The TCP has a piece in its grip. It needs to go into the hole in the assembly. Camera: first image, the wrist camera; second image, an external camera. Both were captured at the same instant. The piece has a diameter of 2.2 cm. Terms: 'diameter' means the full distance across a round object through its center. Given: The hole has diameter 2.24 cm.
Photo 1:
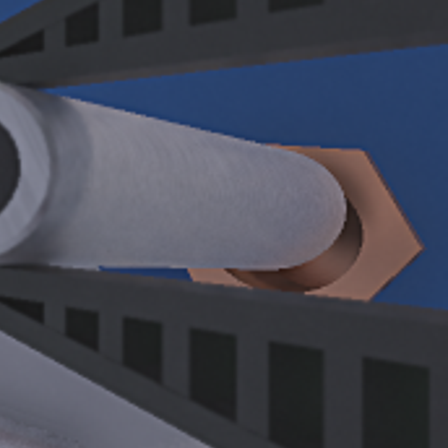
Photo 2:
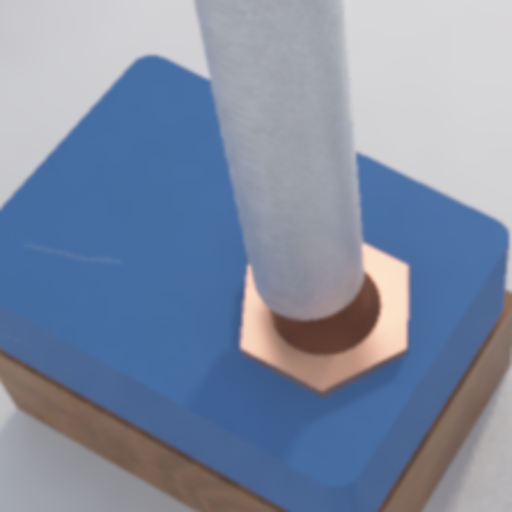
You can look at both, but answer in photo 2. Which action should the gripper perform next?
Tilt the piece's back end 2° towards the camera, pivoting on its tip. Move the piece 2 mm right and 4 mm towards the camera. Then push it straight in.

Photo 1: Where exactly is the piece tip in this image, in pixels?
(265, 208)

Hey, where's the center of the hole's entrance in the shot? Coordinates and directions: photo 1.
(282, 233)

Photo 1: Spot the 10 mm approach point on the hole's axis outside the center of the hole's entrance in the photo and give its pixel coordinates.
(265, 233)

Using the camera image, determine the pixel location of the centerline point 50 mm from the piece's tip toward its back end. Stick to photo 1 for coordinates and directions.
(172, 197)

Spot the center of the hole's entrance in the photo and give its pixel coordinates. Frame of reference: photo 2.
(326, 306)

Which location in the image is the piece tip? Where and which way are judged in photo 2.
(308, 271)

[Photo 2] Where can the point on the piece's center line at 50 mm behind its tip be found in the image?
(286, 113)

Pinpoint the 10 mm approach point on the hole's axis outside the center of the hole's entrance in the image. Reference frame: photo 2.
(322, 281)

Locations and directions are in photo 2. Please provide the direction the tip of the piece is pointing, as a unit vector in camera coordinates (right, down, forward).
[-0.04, 0.56, 0.83]

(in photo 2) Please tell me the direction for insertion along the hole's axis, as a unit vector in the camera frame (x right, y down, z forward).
[-0.04, 0.53, 0.85]

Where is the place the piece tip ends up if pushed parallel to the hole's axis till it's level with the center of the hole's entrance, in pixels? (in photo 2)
(311, 291)

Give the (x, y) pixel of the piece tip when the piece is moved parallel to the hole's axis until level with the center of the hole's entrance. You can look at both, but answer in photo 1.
(279, 209)

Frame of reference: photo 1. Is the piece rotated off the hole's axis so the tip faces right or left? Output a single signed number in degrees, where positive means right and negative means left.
-1
